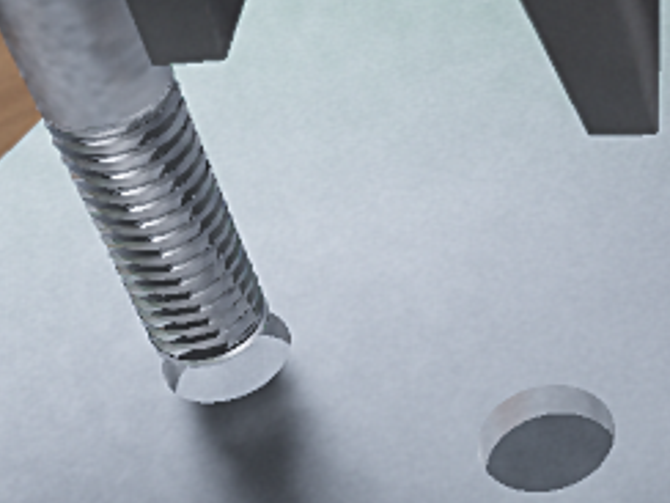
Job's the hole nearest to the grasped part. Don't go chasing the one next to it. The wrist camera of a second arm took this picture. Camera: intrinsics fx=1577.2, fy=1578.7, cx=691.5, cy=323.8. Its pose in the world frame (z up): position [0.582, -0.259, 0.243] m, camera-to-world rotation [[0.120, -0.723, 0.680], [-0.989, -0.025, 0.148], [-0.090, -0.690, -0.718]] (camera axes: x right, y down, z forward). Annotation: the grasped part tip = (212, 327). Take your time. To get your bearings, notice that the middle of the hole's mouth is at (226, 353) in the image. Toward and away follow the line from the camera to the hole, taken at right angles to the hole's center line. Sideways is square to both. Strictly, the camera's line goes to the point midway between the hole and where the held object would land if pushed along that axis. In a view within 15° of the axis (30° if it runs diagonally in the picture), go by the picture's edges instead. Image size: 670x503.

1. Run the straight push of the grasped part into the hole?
Yes. It's lined up and straight, so push it straight in.

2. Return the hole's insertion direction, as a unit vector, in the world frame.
[0.00, 0.00, -1.00]

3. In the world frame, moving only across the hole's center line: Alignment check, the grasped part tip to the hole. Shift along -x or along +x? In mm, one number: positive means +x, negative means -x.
0

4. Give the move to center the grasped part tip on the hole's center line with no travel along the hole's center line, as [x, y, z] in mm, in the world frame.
[0.5, 0.0, 0.0]

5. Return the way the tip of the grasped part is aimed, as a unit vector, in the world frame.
[0.00, 0.00, -1.00]

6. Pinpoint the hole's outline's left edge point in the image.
(164, 379)

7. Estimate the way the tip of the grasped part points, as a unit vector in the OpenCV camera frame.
[0.09, 0.69, 0.72]

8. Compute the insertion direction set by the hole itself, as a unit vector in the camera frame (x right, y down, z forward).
[0.09, 0.69, 0.72]

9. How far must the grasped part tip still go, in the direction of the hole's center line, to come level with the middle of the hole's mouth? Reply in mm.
4 mm

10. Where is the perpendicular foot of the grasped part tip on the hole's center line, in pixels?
(213, 323)

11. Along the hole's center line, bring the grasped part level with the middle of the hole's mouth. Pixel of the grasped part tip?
(225, 357)

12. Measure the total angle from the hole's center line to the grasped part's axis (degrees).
0°
